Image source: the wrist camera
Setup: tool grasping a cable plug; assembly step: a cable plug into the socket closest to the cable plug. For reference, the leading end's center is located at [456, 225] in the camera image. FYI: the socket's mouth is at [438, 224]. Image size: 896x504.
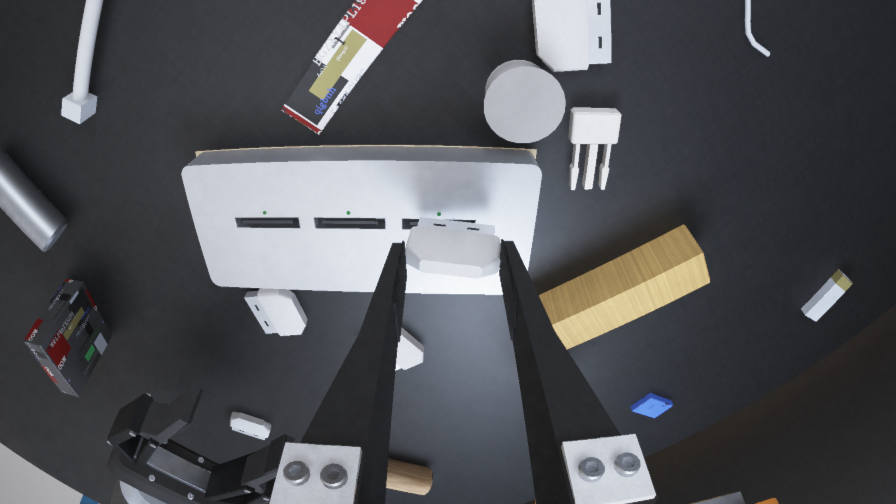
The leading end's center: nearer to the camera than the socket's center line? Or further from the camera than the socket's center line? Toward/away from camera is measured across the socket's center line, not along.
Nearer
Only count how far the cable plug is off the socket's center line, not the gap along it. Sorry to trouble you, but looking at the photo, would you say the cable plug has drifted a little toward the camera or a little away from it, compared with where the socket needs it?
toward
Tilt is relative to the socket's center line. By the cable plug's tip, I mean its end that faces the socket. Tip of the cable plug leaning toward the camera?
Yes
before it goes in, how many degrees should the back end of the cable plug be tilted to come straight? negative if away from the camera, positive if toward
+1.8°
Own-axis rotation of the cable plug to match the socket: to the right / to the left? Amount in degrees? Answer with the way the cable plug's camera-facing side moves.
2.6 deg left
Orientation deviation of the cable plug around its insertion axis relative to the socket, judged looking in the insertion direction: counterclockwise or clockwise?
clockwise
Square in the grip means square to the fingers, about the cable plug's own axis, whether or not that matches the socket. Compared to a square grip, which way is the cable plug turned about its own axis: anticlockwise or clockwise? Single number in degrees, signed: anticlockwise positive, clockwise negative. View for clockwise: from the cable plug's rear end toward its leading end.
-5.0
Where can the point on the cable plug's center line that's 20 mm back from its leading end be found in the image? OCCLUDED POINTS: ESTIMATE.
[453, 250]
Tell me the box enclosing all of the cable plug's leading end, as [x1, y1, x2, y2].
[419, 216, 494, 235]
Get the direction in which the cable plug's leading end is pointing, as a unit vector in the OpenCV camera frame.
[0.10, -0.58, 0.81]
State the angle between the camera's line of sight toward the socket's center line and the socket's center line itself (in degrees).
30.3
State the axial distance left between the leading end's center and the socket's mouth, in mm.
6
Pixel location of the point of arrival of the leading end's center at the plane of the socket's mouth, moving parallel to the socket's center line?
[456, 219]
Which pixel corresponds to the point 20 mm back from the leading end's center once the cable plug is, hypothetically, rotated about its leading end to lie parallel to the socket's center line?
[458, 249]
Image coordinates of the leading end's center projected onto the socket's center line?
[438, 230]
